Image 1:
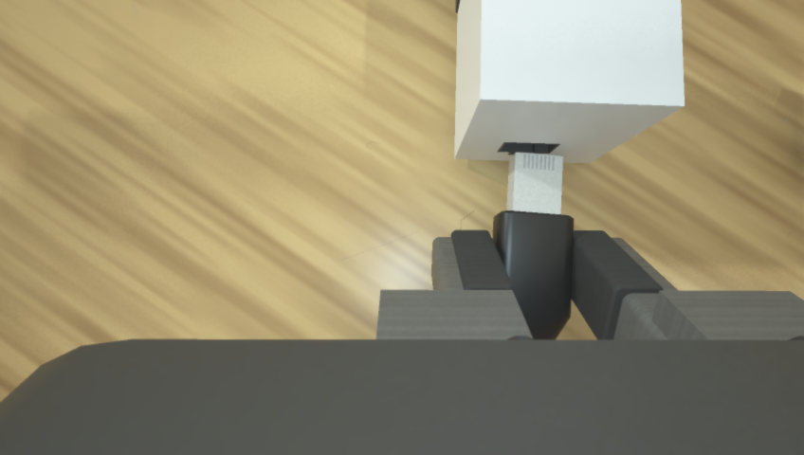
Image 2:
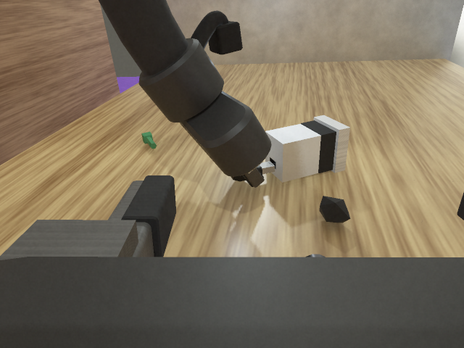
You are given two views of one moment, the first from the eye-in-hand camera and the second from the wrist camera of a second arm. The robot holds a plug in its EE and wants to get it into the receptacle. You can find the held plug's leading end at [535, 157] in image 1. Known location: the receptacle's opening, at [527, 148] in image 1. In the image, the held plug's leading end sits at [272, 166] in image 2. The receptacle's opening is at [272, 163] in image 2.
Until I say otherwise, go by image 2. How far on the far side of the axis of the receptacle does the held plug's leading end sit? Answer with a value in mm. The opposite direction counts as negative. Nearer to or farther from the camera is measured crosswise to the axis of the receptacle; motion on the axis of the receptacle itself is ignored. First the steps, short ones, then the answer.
Image 2: tip at [272, 166], receptacle at [272, 163]
Image 1: tip at [535, 157], receptacle at [527, 148]
Let g be the gap along the axis, d the offset away from image 2's camera, and s the offset downward in image 2
s ≈ 3.2 mm
In image 2 it looks 1.0 mm out along the axis: 0.91 g + 0.42 d = 1.0
In image 1 it looks 1.9 mm across the axis (right is positive): -0.97 d + 0.26 s = 1.9
Solving: g = 1.6 mm, d = -1.1 mm
Answer: -1.1
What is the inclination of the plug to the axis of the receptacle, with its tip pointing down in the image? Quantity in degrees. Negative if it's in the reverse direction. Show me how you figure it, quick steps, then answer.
Tip at [272, 166]
10 mm back along its center line: [263, 168]
If it were straight, that would be at [263, 168]
The difference has a component of 0.4 px up in the image
At about 0.98 px/mm, that's 0.4 / 0.98 = 0.4 mm
Its rear end leans asin(0.4 / 10) = 2° that way, so its tip points down in the image
Answer: 2
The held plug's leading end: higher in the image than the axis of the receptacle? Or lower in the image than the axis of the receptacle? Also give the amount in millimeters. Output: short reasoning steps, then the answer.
Tip at [272, 166], receptacle at [272, 163]
Gap along the axis ≈ 1.6 mm
Pushed straight in, it lands at [273, 165]
Its miss has a component of 3.1 px down in the image
Scale that way ≈ 0.97 px/mm
Offset = 3.1 / 0.97 = 3.2 mm
Answer: lower, 3.2 mm
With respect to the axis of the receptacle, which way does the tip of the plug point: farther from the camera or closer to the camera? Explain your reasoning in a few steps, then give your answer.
If it were straight, the plug would be seen about 66° from end-on
It's seen about 68° from end-on
Its rear end leans 68 - 66 = 2° farther from the camera, so its tip points closer to the camera
Answer: closer
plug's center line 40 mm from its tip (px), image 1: [527, 318]
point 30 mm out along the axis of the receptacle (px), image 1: [527, 269]
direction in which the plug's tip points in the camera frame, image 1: [0.08, -0.99, 0.12]
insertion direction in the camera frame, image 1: [0.03, -0.99, 0.11]
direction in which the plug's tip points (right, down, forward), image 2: [0.95, -0.19, 0.26]
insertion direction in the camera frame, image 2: [0.93, -0.23, 0.30]
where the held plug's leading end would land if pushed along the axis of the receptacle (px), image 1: [535, 150]
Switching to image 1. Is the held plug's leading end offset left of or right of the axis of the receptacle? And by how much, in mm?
right, 1.9 mm
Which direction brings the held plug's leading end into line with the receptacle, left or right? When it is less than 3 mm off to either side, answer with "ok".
ok
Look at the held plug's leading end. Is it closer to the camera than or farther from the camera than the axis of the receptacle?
farther
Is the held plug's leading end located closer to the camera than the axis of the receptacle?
no
